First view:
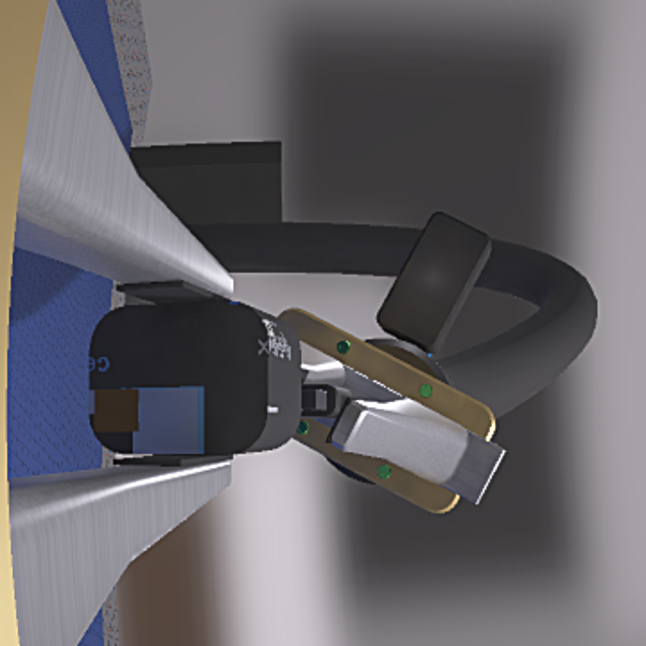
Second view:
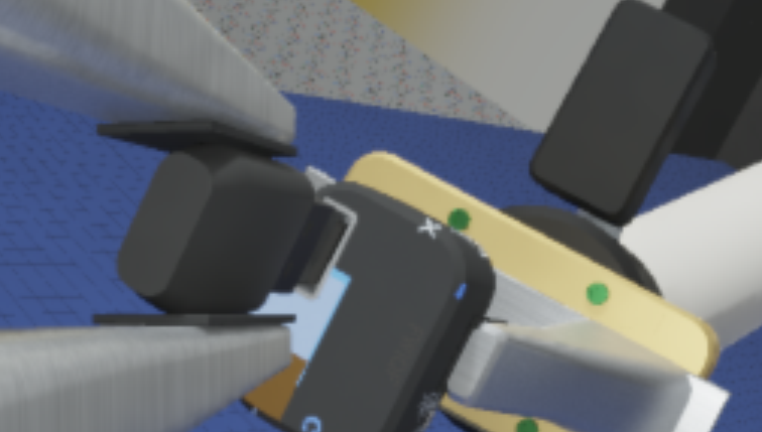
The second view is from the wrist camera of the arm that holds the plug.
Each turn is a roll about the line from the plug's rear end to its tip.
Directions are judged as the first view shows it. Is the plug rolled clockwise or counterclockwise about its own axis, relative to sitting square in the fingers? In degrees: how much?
Counterclockwise, 28 degrees

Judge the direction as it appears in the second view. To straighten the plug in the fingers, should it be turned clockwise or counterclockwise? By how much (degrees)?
Counterclockwise, 28 degrees

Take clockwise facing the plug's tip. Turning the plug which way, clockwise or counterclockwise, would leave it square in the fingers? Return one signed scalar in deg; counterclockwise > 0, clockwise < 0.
-28
